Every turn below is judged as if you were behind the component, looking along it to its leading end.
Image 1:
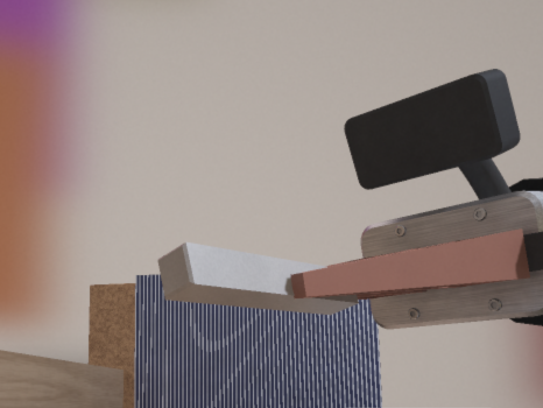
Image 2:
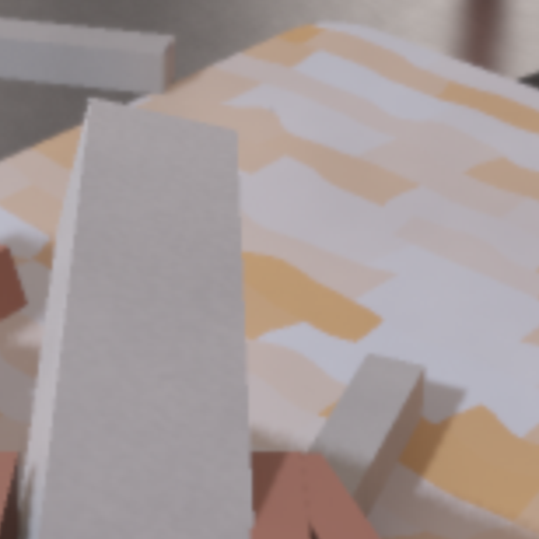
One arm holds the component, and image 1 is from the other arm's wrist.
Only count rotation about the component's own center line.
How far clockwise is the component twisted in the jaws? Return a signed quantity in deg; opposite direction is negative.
13.9
